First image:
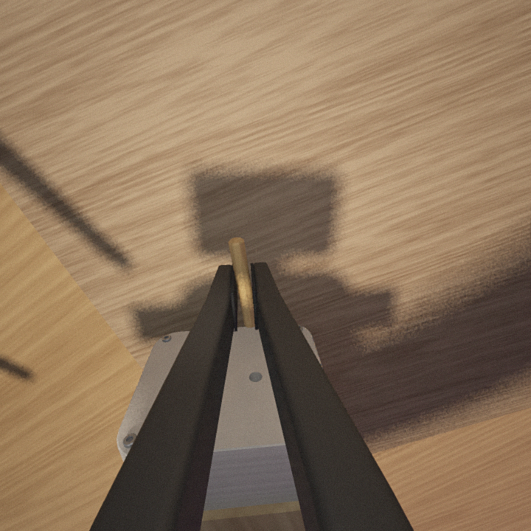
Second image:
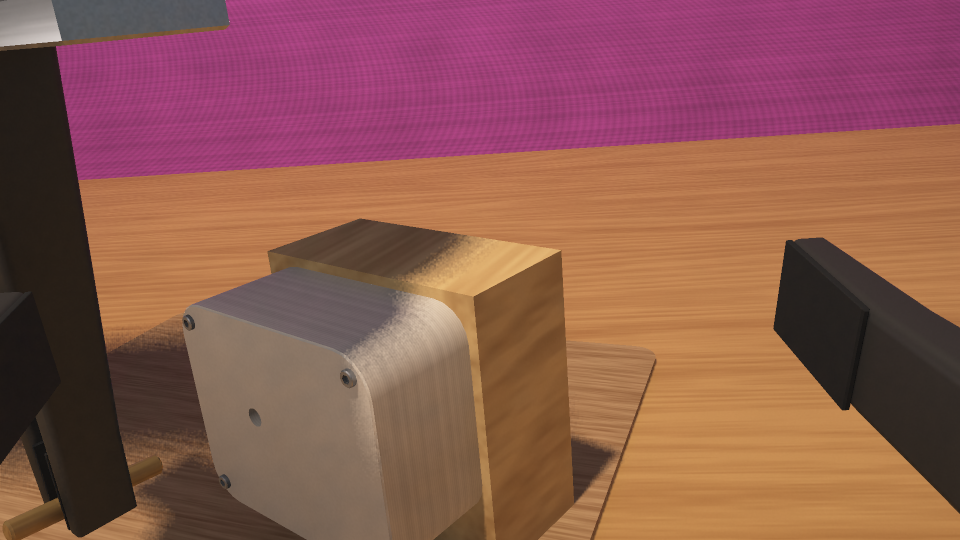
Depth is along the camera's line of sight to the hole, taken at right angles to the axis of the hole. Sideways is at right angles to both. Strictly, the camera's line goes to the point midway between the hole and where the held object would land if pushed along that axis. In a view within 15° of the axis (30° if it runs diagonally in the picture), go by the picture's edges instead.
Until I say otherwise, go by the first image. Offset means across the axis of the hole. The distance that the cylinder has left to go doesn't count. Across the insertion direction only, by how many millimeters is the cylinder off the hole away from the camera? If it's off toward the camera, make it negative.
-1 mm

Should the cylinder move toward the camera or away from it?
away

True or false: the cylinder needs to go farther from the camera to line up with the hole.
True

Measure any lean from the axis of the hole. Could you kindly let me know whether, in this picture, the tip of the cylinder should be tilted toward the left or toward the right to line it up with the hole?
The tip should be tilted toward the left.

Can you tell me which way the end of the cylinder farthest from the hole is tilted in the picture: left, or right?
Left

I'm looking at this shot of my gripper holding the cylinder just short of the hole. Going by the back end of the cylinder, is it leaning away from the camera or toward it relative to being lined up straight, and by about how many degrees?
Toward the camera, 6°

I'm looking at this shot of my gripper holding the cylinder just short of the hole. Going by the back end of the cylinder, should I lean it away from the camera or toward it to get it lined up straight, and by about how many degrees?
Away from the camera, 6°

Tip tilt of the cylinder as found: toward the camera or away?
As found, the tip is tilted 6° away from the camera.
